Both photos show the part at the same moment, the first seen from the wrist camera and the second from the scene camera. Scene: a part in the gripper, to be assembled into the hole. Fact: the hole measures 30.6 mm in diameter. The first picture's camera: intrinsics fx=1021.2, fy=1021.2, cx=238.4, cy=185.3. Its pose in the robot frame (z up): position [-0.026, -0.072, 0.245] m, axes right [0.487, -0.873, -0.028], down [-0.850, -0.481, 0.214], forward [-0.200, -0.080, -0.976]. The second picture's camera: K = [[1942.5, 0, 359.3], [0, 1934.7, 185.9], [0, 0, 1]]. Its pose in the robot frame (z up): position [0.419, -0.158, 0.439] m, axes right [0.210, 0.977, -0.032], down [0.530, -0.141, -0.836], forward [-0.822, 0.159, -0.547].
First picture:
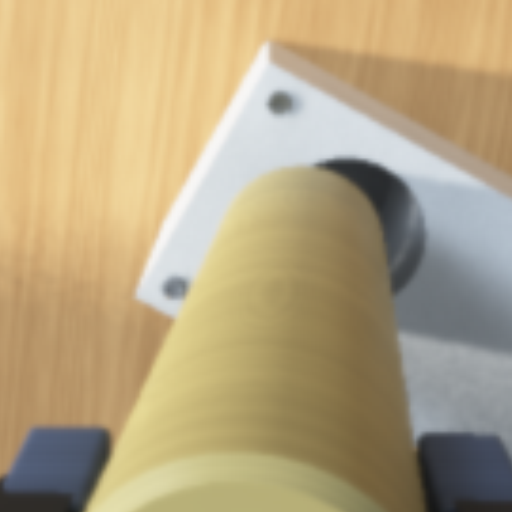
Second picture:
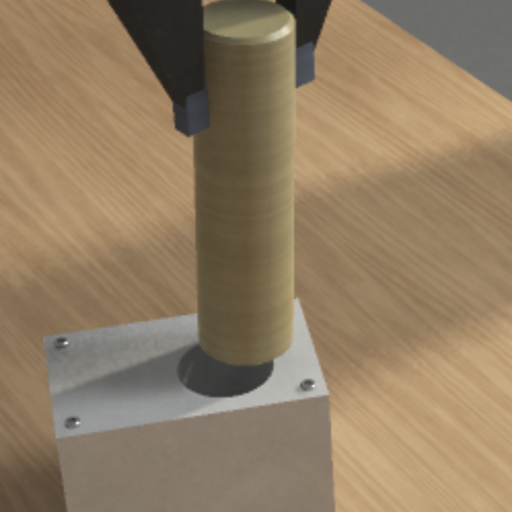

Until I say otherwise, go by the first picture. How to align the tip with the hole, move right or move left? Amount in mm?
Right, 8.3 mm
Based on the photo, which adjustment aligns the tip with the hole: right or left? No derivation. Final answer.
Right
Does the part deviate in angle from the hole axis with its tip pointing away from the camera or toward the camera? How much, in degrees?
Away, 0.9°
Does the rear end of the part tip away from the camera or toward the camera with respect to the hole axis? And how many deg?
Toward, 0.9°
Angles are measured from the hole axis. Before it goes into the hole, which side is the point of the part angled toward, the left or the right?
It's angled toward the right.
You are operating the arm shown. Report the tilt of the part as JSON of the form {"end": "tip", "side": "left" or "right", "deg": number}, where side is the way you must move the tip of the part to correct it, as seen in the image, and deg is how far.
{"end": "tip", "side": "left", "deg": 3.9}
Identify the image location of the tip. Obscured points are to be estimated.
(300, 244)
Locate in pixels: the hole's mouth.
(344, 236)
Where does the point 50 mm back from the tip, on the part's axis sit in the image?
(286, 342)
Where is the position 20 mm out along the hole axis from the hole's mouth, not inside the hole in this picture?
(353, 267)
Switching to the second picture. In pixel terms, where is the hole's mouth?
(225, 366)
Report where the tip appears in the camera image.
(245, 340)
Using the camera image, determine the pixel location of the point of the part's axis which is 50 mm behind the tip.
(244, 206)
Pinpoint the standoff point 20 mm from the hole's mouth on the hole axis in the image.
(221, 316)
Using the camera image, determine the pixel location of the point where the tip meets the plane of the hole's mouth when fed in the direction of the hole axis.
(247, 355)
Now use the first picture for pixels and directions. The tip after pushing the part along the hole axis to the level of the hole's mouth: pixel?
(299, 235)
